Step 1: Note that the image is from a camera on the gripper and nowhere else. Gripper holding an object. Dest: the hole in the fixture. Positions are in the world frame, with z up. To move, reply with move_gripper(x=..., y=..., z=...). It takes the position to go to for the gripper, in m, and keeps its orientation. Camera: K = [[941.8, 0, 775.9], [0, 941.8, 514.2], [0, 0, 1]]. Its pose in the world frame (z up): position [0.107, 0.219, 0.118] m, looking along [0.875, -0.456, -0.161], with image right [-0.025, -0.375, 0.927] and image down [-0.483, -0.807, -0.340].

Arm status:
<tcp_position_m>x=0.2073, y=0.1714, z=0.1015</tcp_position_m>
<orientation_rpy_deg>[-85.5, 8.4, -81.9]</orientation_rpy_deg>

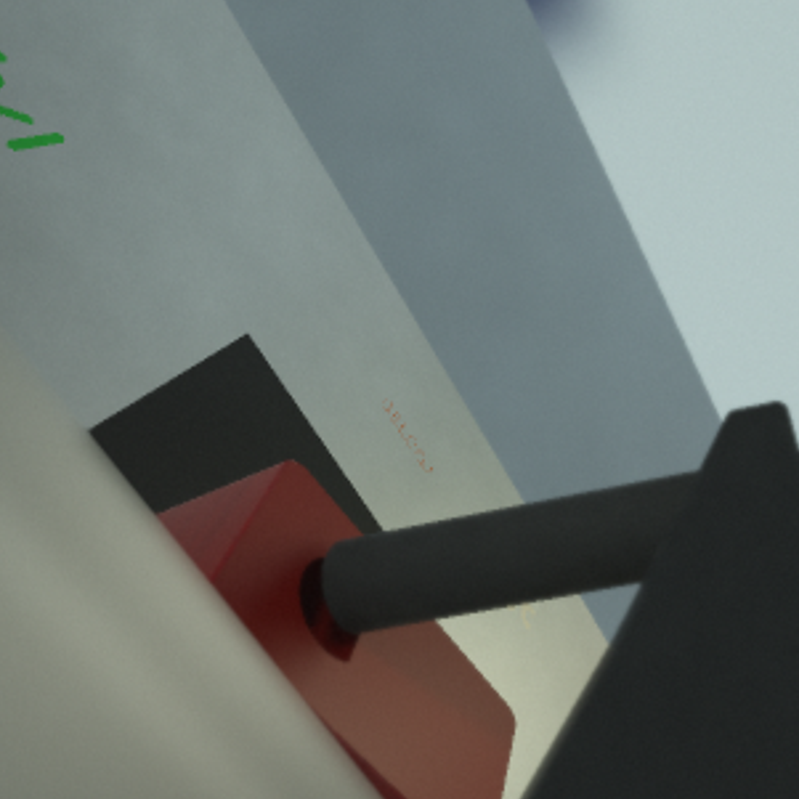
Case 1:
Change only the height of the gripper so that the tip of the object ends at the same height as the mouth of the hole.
move_gripper(x=0.2073, y=0.1714, z=0.1001)
